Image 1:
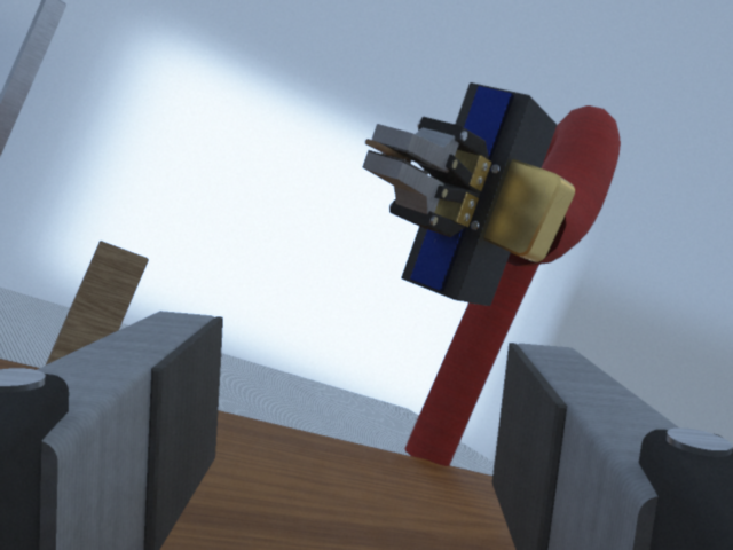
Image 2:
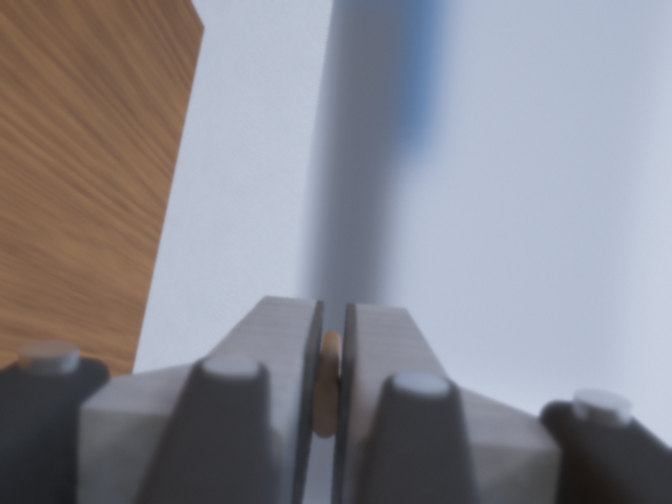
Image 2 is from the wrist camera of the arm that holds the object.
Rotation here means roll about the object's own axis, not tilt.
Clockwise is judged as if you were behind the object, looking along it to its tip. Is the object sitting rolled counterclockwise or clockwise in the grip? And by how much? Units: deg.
4 degrees counterclockwise

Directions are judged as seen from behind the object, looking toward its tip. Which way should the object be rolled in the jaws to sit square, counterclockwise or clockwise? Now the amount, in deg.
4 degrees clockwise
